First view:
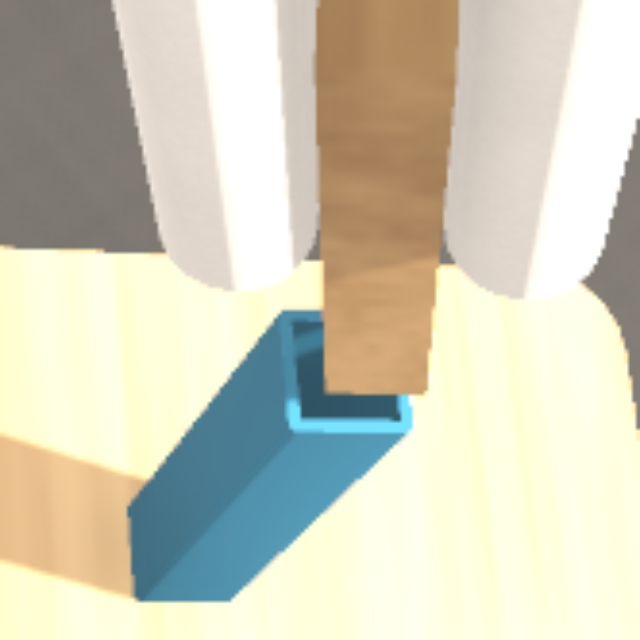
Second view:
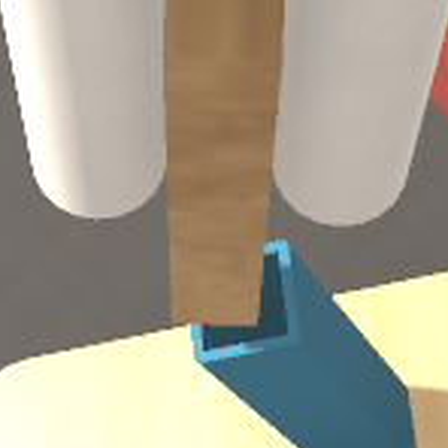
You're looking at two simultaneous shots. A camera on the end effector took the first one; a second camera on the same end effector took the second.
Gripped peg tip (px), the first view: (377, 347)
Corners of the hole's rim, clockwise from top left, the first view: (291, 320), (390, 323), (401, 420), (301, 419)
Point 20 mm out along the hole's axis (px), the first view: (422, 287)
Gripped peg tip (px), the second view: (215, 284)
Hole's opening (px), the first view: (346, 370)
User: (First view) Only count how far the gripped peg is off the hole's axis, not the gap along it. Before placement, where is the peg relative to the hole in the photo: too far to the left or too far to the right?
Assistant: It's too far to the right.
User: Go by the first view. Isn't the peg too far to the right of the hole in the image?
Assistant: Yes
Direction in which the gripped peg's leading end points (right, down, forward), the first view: [0.01, 0.34, 0.94]
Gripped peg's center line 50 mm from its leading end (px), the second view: (222, 68)
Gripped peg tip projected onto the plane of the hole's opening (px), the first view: (355, 371)
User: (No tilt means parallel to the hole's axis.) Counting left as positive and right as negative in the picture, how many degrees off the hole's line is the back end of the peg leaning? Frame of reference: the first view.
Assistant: 19°
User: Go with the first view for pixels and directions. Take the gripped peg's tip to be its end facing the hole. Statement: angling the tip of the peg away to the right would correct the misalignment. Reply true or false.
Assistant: false
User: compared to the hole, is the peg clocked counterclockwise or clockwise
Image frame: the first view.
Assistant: clockwise
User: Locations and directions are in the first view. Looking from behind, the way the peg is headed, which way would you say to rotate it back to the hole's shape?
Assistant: Counterclockwise.
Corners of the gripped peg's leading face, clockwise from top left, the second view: (175, 244), (259, 246), (257, 326), (172, 323)
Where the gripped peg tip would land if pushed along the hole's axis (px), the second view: (233, 302)
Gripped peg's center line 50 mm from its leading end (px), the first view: (385, 85)
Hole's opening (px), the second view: (240, 301)
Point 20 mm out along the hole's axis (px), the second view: (180, 240)
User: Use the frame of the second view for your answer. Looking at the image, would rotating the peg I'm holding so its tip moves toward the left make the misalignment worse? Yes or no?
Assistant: Yes
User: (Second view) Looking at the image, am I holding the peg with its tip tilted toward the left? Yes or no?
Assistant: Yes
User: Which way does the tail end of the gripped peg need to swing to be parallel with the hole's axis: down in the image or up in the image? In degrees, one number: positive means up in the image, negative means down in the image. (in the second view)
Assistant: -1
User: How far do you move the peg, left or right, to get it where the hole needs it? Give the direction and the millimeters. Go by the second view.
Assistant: 0.9 mm right
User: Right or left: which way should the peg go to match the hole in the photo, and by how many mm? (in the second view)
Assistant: Right, 0.9 mm
